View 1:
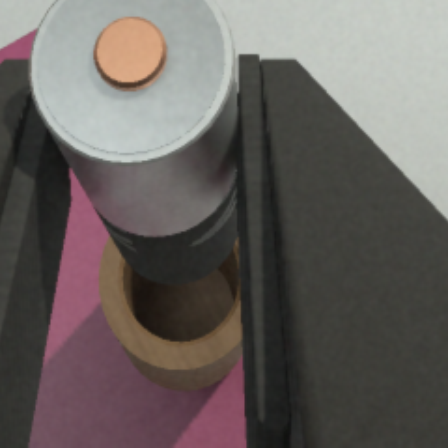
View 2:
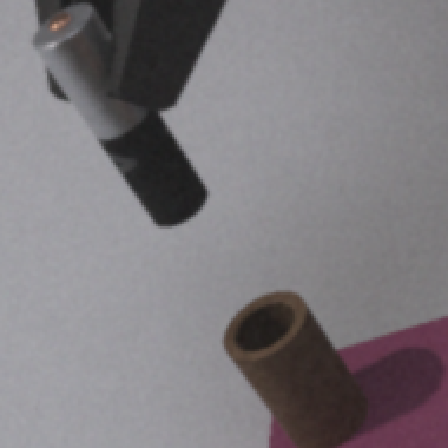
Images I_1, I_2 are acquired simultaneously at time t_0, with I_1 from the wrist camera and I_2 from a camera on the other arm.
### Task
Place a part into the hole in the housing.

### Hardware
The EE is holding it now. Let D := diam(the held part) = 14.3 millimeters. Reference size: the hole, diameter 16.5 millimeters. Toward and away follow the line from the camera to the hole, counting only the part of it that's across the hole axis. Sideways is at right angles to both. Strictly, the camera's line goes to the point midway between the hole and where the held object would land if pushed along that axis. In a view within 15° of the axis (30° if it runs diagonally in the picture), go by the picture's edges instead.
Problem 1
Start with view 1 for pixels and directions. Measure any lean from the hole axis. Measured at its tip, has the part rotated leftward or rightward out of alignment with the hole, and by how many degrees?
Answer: Rightward, 2.2°
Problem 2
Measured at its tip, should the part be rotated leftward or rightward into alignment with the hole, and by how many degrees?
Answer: Leftward, 2.2°
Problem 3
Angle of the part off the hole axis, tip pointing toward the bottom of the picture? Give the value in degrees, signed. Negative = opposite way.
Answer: -0.2
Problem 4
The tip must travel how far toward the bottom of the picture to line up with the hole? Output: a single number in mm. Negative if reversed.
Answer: -0.1
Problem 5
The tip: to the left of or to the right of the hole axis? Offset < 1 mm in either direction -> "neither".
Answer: neither
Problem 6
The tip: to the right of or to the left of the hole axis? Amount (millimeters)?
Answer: Right, 0.3 mm
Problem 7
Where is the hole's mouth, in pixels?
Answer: (180, 275)
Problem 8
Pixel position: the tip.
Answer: (175, 213)
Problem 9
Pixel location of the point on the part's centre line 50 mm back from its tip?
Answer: (131, 56)
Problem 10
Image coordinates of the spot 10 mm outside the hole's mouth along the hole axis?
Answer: (179, 262)
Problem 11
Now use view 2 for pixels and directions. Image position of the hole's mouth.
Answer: (264, 325)
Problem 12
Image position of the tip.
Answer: (181, 206)
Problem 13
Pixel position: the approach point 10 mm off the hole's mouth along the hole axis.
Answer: (245, 297)
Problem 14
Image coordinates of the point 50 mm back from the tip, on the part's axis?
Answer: (61, 24)
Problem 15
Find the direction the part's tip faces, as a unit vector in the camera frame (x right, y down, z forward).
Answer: [0.44, 0.65, 0.62]
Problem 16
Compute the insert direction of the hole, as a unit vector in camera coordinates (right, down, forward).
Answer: [0.47, 0.65, 0.59]
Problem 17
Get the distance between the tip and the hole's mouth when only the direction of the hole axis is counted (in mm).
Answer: 40.3 mm
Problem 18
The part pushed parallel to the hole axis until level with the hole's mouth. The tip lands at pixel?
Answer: (263, 324)
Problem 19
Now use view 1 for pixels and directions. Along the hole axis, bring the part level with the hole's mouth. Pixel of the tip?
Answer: (182, 275)
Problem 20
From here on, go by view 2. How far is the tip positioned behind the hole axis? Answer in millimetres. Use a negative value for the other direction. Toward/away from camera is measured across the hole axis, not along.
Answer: 0.3
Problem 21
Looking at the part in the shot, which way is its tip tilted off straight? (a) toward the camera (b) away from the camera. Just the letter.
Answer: b
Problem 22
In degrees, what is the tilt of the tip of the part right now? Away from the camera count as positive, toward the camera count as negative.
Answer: +1.7°
